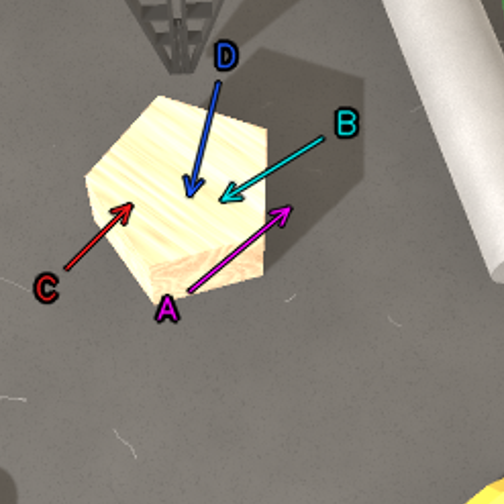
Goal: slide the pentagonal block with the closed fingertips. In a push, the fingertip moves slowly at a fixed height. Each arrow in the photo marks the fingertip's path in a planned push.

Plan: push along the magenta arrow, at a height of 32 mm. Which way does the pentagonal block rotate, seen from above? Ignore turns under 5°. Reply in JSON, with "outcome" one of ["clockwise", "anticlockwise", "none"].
{"outcome": "anticlockwise"}
